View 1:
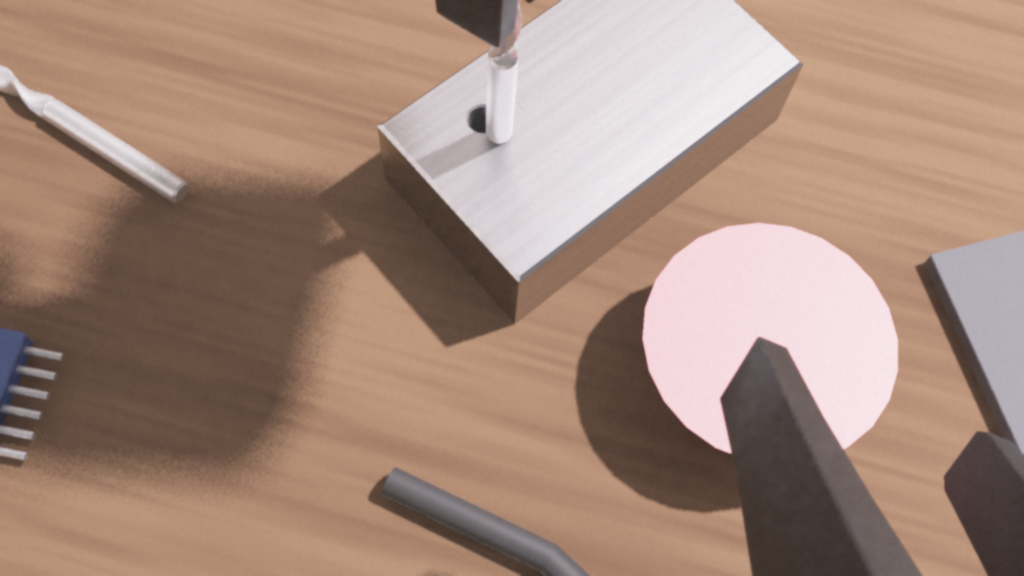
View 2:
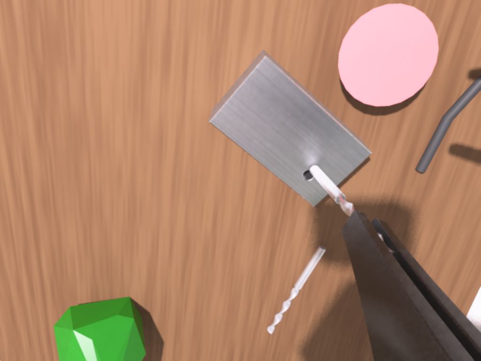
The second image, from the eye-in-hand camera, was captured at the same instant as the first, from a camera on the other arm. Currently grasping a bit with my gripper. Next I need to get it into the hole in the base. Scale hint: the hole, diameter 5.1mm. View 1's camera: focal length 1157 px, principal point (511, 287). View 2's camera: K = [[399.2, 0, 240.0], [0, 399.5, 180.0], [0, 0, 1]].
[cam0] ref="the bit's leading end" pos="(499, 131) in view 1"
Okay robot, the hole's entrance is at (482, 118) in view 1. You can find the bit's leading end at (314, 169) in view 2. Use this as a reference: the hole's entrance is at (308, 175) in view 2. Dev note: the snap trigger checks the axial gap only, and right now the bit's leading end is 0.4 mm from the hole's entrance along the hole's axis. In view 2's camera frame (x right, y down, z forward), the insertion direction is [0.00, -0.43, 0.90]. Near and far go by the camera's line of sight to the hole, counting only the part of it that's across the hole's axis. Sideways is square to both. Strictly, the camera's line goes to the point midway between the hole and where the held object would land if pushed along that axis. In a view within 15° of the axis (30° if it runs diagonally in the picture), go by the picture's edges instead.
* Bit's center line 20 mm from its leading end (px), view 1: (501, 85)
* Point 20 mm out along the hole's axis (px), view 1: (484, 51)
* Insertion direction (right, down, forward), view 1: [-0.03, 0.38, 0.92]
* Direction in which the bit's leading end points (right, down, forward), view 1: [-0.03, 0.22, 0.97]
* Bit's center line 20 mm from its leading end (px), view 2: (330, 187)
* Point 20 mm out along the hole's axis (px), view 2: (315, 195)
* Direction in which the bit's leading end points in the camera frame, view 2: [-0.17, -0.40, 0.90]
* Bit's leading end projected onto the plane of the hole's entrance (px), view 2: (313, 169)
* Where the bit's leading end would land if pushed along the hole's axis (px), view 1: (498, 133)
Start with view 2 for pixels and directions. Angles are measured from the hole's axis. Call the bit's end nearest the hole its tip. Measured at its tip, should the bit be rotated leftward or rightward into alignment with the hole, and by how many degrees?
Rightward, 9°
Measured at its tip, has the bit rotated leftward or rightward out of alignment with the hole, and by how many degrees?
Leftward, 9°
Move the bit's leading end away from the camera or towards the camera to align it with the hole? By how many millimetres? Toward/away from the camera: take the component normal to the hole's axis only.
2.0 mm away
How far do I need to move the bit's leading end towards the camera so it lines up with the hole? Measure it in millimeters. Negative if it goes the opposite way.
-2.0
